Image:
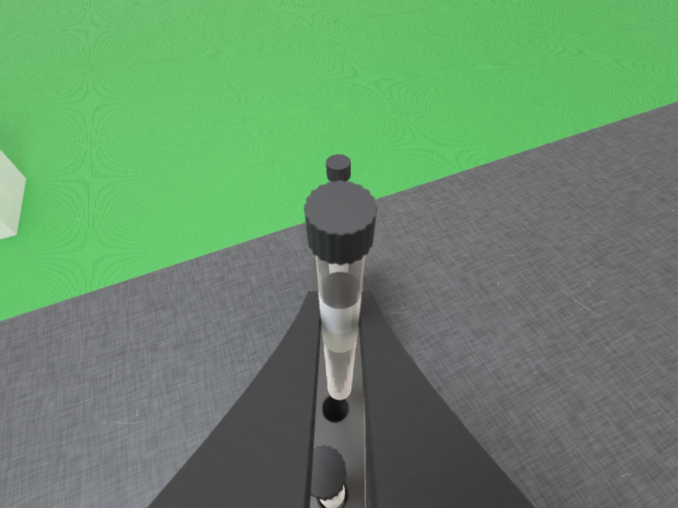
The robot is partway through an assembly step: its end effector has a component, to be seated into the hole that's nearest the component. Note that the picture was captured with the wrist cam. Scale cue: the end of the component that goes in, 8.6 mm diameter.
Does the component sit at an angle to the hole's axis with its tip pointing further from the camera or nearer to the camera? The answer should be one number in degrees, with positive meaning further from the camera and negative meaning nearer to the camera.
+3
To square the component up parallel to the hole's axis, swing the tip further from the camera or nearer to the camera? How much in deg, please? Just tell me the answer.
nearer, 3°
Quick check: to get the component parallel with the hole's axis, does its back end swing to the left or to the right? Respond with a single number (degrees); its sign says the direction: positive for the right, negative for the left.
-1
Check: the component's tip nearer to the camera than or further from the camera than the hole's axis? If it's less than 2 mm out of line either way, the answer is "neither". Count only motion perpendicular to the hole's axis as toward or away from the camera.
neither
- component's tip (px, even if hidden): (339, 388)
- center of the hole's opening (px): (335, 407)
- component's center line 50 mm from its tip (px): (339, 331)
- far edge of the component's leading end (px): (338, 377)
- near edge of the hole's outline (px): (336, 421)
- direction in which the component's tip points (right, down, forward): [0.00, 0.58, 0.82]
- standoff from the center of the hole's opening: 18.1 mm
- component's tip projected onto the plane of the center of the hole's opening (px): (340, 403)
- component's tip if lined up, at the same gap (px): (333, 392)
